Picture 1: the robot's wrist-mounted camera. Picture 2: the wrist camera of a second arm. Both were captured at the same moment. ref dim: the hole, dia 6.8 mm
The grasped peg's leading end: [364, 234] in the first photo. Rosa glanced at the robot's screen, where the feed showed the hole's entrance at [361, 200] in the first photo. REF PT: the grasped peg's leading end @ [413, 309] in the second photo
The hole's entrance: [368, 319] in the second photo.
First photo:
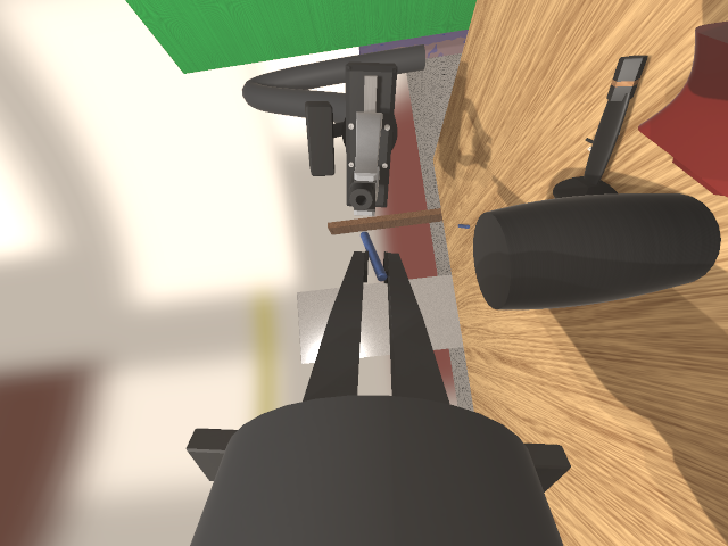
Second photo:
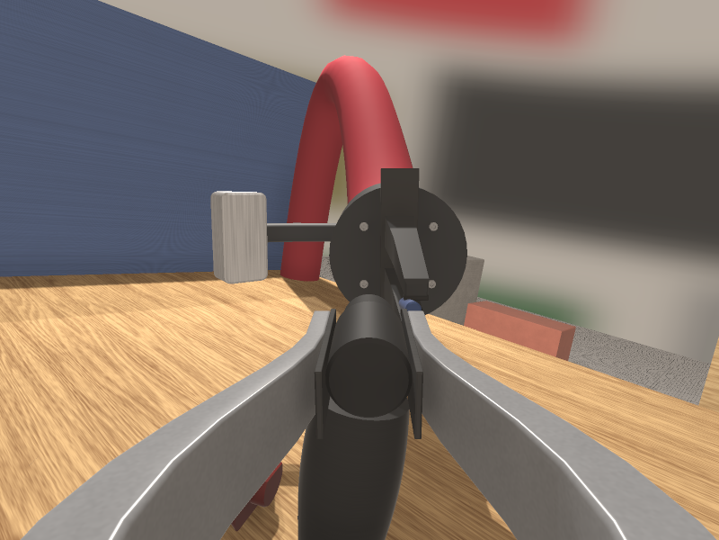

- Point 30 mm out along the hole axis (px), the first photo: [358, 223]
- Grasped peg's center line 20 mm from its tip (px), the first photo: [372, 253]
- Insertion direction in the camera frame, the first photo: [0.03, -0.61, 0.79]
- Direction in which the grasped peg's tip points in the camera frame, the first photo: [-0.21, -0.61, 0.76]
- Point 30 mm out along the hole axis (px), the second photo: [368, 290]
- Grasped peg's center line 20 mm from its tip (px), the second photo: [408, 306]
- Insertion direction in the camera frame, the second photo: [0.00, 0.24, -0.97]
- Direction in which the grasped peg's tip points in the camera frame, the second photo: [-0.02, -0.01, -1.00]
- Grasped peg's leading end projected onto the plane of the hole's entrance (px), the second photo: [419, 328]
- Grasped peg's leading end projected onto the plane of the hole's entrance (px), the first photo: [365, 220]
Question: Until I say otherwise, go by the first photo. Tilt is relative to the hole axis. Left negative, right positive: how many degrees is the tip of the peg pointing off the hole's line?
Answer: -14°
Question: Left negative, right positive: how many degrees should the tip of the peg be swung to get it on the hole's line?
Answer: 14°
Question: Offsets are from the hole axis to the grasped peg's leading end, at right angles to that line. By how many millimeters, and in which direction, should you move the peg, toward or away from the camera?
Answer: 14 mm toward the camera
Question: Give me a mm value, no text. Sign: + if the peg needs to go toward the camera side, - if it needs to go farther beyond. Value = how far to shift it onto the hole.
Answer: 14
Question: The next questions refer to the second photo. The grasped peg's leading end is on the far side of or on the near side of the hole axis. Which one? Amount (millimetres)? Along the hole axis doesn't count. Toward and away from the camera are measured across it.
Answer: Far side, 5 mm
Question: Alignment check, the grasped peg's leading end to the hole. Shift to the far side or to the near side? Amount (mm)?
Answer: Near side, 5 mm
